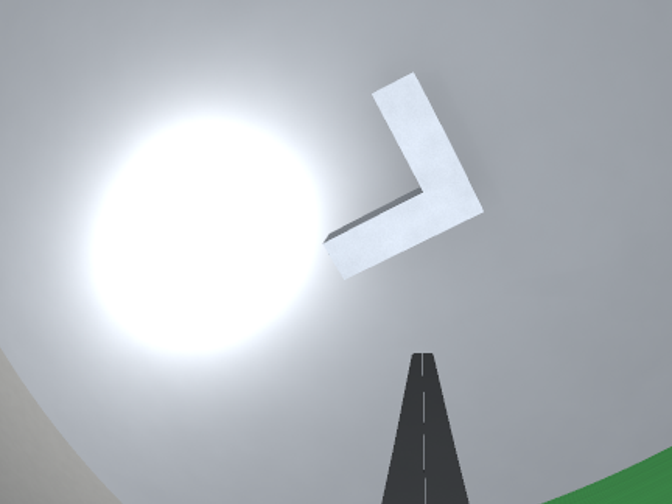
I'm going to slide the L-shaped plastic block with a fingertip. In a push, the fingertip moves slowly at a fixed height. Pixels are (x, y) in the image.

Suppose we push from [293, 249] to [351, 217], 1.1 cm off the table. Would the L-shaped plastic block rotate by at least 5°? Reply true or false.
false
